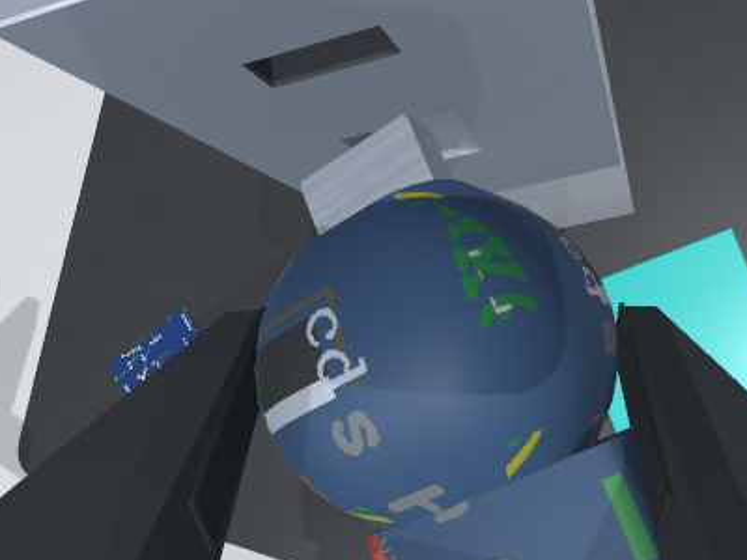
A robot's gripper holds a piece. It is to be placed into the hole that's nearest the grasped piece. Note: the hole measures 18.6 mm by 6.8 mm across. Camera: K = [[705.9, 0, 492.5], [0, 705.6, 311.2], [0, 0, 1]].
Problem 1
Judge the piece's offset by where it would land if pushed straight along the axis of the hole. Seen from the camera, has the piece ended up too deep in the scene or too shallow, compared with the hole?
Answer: Too deep
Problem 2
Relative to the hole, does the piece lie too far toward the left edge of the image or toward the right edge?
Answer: It lies too far toward the right edge.
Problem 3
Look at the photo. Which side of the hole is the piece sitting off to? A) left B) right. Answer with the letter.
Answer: B
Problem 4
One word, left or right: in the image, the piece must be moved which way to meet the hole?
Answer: left
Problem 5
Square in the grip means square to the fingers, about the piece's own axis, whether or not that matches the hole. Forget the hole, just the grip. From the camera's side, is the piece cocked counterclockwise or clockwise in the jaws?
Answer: counterclockwise
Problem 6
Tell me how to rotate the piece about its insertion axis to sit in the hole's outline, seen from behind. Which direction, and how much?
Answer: Clockwise, 11 degrees
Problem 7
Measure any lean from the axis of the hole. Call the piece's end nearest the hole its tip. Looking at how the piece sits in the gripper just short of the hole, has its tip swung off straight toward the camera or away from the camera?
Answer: Its tip has swung 5° away from the camera.
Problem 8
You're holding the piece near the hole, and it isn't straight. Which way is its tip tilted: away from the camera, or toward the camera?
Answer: away
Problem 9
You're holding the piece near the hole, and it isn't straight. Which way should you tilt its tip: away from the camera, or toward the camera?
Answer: toward
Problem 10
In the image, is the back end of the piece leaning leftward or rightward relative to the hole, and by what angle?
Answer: Rightward, 13°
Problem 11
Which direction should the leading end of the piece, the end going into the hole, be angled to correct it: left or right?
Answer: right
